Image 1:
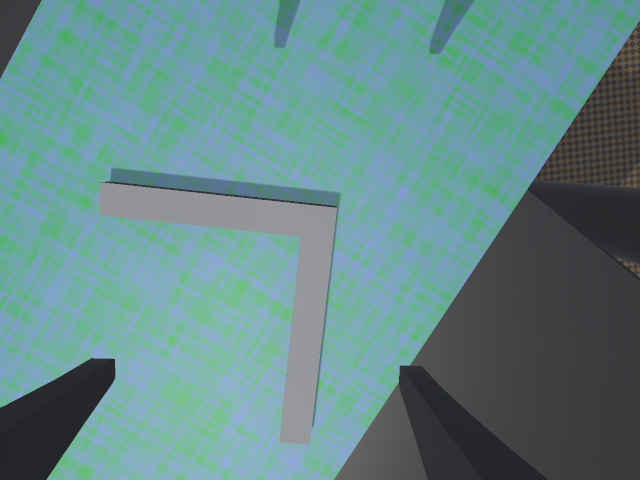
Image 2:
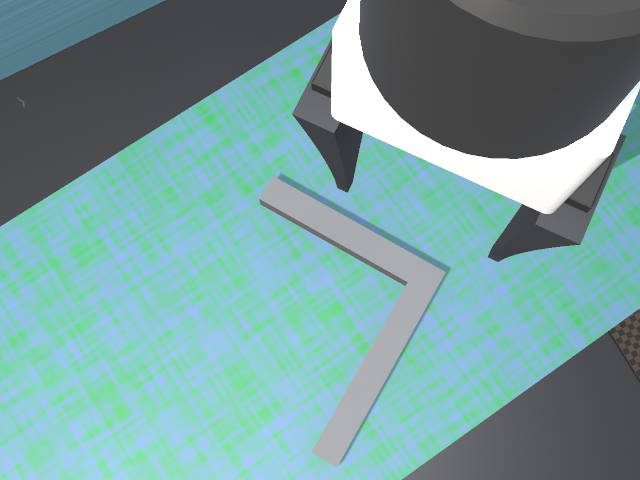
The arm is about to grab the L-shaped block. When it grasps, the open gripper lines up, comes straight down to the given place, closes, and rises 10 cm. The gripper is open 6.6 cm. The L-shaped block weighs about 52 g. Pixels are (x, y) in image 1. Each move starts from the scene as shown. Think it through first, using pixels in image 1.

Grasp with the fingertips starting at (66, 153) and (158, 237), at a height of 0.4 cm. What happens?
Way in: clear.
The fingers overlap it by 1.0 cm from their tips.
They meet a corner or a slope.
That's too steep for friction to hold.
Answer: It slips out as the fingers close.

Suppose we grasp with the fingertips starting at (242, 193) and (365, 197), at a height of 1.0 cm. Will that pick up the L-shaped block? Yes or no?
Way in: a finger hits the L-shaped block at (234, 197).
Answer: No
